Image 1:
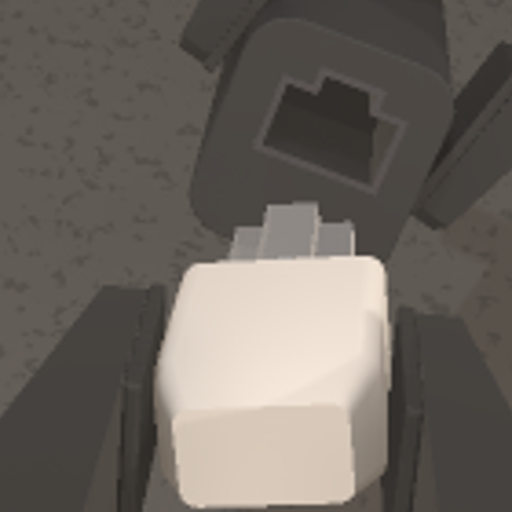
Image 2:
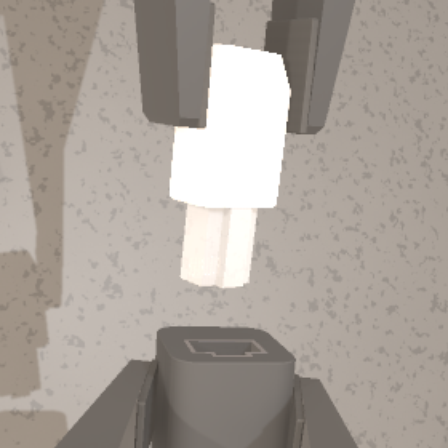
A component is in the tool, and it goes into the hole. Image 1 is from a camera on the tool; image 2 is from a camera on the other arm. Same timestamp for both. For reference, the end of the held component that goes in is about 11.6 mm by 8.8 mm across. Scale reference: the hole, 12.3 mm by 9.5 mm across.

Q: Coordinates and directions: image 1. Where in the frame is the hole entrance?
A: (329, 135)

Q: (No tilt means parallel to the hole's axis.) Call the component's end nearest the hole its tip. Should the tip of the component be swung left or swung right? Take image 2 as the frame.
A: It should be swung right.

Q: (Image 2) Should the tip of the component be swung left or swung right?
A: It should be swung right.

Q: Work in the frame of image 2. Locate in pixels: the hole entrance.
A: (224, 346)

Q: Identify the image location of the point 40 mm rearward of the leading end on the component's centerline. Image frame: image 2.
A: (238, 62)

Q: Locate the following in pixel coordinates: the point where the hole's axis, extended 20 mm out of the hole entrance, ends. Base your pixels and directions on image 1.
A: (323, 211)

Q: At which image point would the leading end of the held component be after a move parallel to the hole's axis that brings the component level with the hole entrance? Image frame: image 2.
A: (210, 333)

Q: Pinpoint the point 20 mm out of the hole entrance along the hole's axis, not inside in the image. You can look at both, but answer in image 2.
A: (232, 237)

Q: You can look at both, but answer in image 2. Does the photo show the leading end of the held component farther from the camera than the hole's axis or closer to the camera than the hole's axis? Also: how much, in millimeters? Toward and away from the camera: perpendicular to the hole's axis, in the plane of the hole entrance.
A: farther, 8.9 mm

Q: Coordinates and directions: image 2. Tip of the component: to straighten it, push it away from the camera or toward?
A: Toward

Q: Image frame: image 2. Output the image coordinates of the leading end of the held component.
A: (214, 281)

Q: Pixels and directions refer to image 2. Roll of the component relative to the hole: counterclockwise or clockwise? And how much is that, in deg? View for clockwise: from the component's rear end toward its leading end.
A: counterclockwise, 26°

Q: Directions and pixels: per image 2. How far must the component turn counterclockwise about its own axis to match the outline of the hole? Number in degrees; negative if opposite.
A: -26

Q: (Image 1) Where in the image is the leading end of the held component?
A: (297, 254)

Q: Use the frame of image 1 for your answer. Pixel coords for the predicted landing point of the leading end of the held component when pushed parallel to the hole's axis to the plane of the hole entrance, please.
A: (301, 213)

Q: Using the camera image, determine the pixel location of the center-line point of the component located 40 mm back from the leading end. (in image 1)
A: (265, 443)

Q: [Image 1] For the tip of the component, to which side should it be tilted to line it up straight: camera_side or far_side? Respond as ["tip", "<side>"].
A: ["tip", "camera_side"]

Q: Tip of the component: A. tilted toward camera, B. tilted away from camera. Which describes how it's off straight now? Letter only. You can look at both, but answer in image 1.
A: B
